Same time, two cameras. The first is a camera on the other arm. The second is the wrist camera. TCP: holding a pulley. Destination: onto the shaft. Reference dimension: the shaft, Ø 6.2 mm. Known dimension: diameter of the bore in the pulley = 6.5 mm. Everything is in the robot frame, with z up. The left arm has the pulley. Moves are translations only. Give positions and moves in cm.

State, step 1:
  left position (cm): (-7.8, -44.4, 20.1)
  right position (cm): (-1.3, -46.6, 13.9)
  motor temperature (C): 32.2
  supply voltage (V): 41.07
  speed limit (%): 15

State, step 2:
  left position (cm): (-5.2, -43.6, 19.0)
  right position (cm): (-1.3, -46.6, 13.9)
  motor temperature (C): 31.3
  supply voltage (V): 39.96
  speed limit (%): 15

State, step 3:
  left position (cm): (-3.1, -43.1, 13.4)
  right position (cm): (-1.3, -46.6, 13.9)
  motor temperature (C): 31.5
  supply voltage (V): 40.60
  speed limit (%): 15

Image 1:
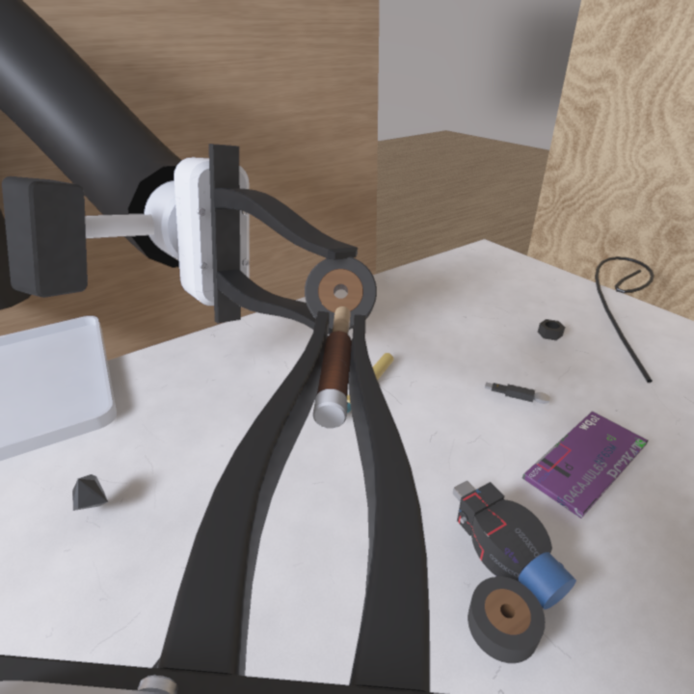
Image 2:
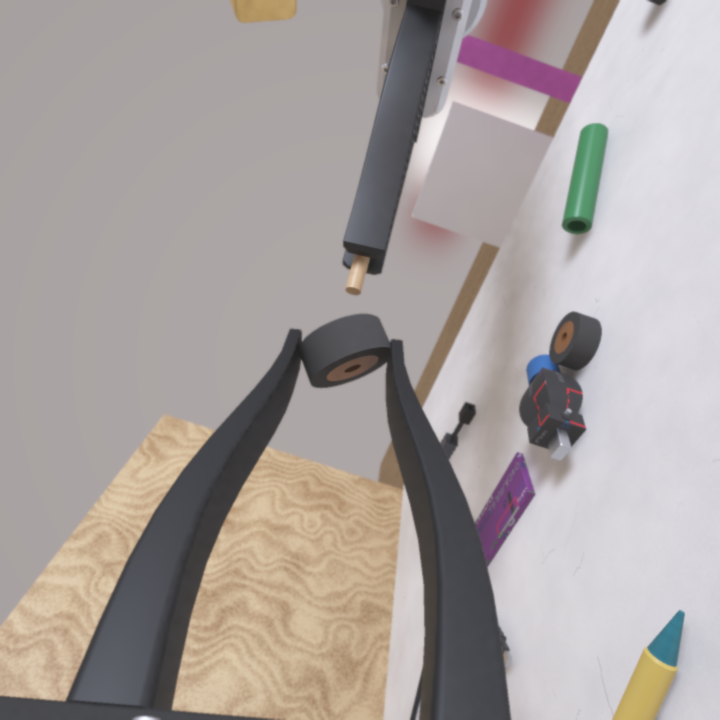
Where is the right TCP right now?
(-1.3, -46.6, 13.9)

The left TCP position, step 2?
(-5.2, -43.6, 19.0)

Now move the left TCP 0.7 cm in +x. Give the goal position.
(-2.4, -43.1, 13.4)
